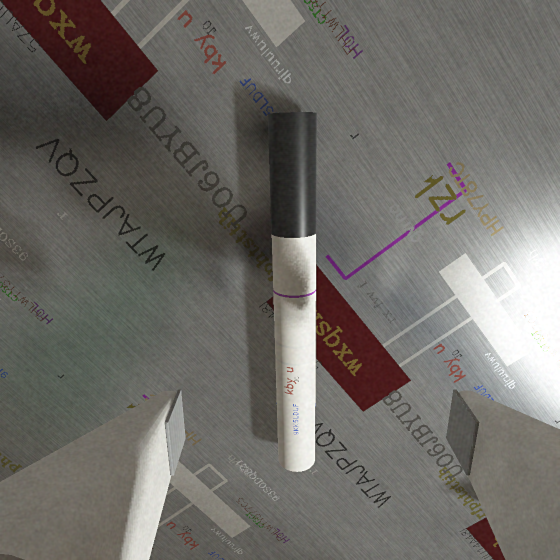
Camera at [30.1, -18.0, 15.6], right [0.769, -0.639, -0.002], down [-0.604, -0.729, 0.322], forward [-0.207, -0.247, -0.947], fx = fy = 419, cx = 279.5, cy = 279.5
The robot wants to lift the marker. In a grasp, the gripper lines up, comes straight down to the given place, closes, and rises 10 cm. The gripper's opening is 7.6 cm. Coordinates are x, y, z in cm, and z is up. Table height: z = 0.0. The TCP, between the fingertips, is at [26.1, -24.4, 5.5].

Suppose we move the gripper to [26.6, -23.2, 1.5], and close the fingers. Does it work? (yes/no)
no
